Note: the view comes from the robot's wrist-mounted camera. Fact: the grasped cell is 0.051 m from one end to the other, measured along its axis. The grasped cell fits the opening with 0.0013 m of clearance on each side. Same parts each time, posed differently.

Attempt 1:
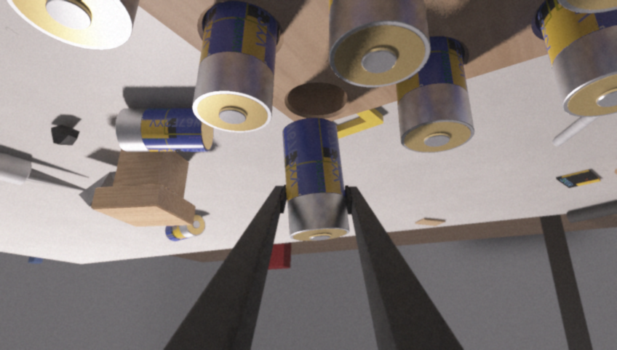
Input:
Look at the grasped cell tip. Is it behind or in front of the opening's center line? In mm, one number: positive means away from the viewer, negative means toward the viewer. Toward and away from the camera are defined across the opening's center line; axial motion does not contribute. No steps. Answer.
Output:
5.0
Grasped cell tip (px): [309, 130]
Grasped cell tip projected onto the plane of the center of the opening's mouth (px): [309, 107]

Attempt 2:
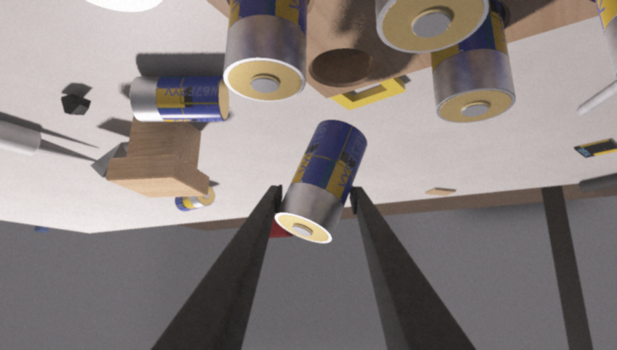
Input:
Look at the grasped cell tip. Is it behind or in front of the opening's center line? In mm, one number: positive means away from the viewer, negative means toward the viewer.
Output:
18.7
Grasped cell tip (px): [341, 136]
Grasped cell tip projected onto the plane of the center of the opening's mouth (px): [341, 90]

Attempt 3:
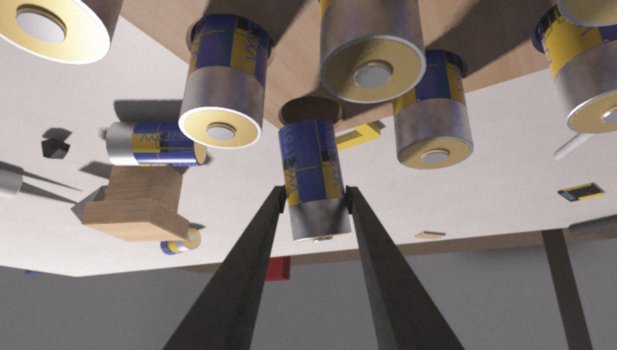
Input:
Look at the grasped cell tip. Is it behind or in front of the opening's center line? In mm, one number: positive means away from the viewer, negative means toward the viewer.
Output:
2.7
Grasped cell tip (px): [305, 128]
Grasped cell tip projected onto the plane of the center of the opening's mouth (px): [305, 119]

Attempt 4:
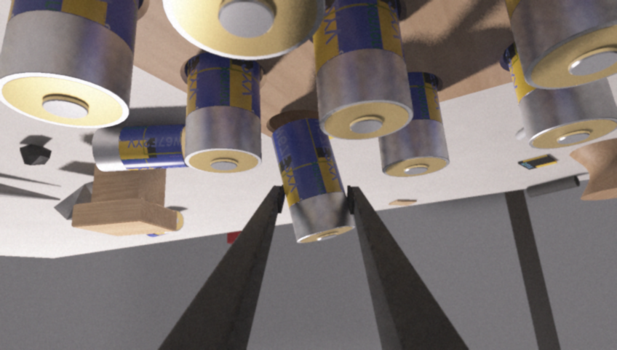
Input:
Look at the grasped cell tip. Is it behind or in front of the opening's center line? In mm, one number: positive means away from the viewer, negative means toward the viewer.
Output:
-5.1
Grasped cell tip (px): [298, 131]
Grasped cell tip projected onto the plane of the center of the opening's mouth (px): [297, 120]

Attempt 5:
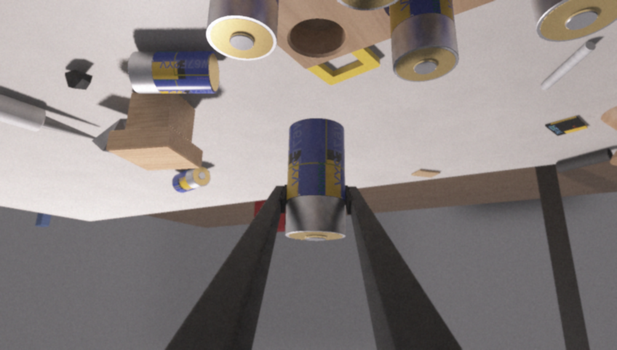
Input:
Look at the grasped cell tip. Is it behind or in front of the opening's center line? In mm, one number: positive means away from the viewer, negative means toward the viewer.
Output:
0.0
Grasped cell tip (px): [316, 129]
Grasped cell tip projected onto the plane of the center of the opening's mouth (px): [317, 39]

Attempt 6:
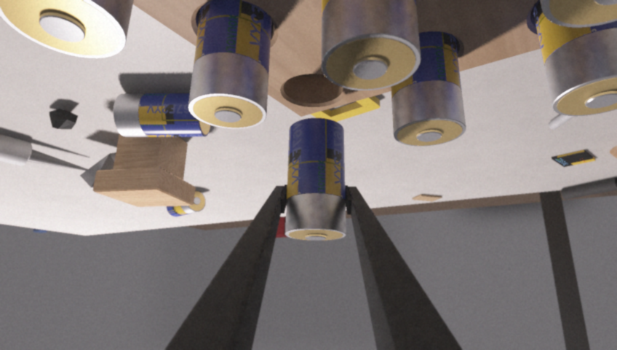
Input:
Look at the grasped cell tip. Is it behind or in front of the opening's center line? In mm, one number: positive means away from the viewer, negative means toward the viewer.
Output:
4.7
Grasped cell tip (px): [316, 130]
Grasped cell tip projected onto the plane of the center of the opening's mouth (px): [316, 96]

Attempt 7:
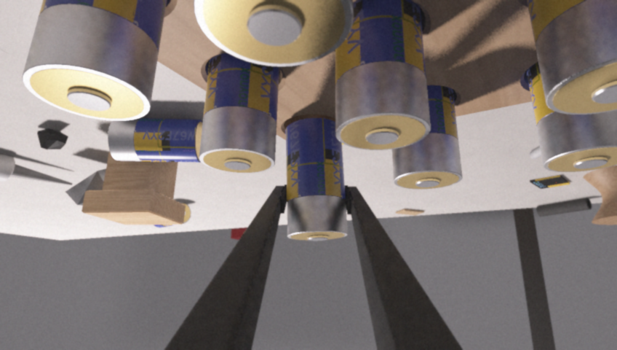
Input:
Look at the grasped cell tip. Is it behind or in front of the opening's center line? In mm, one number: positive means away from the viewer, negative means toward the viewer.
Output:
-6.1
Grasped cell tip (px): [313, 129]
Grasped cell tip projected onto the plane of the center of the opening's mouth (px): [313, 123]

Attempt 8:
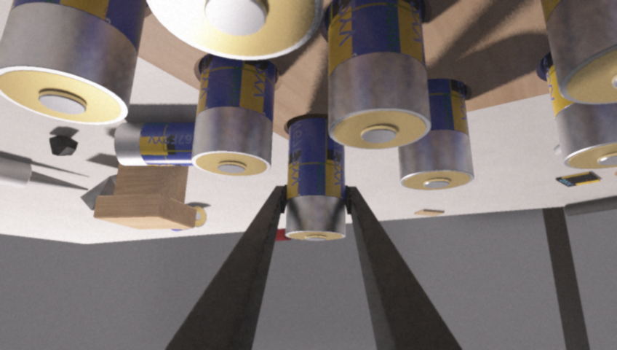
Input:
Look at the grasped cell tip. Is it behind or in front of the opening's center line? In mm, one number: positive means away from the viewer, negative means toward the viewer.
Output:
0.6
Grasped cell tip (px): [316, 129]
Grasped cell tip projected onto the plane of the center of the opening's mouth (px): [316, 129]
